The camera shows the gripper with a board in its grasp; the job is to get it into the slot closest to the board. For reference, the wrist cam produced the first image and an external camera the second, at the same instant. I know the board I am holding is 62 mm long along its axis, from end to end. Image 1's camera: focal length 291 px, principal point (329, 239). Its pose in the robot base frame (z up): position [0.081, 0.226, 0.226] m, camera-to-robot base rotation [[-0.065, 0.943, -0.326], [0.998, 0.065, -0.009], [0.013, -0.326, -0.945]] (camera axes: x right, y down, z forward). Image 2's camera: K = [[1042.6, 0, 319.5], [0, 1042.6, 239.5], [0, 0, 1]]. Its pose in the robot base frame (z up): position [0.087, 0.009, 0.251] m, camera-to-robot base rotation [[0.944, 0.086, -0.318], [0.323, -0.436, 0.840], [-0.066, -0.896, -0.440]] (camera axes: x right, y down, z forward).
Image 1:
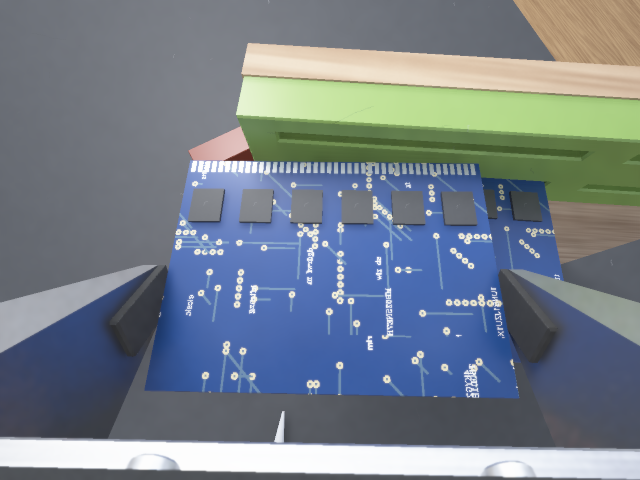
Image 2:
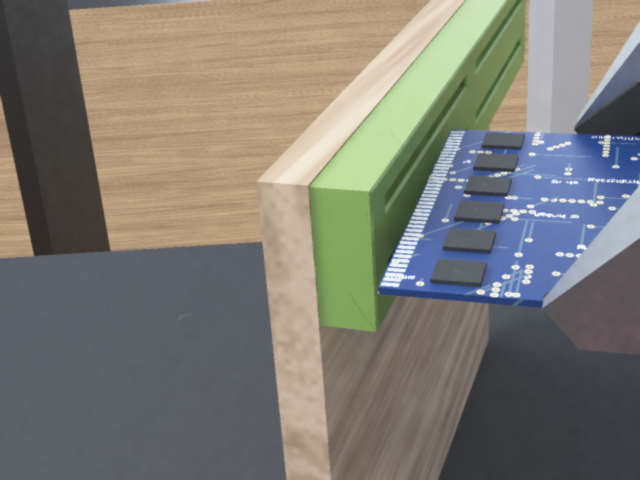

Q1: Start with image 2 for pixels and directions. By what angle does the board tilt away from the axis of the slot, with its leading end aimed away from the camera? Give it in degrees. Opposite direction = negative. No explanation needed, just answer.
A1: -3

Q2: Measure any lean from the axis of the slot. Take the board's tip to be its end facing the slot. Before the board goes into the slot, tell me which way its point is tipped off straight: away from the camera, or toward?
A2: Toward

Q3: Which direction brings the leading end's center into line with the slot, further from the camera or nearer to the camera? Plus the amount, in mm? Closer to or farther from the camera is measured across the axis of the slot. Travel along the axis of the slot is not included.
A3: 23.0 mm further

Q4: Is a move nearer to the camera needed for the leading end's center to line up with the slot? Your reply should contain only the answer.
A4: no

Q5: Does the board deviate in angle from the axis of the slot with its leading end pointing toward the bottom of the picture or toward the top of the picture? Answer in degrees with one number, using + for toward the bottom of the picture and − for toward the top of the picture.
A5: 1

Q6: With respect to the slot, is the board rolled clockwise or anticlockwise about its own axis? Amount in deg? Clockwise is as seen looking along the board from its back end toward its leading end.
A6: 1° anticlockwise
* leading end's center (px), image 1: (333, 163)
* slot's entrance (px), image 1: (431, 146)
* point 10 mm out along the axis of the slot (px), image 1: (433, 177)
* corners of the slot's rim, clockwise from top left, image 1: (279, 133), (588, 152), (579, 159), (281, 140)
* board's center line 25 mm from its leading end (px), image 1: (332, 242)
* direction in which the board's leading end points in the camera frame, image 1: [0.02, -0.95, 0.32]
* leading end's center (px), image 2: (419, 199)
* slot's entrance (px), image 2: (432, 134)
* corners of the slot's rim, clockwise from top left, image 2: (466, 76), (466, 87), (386, 209), (386, 195)
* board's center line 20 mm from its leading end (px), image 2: (506, 204)
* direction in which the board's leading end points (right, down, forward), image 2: [-0.96, -0.07, 0.28]
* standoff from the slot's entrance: 3.5 mm
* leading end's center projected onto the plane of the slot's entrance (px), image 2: (405, 198)
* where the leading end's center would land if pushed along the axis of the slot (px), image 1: (334, 153)
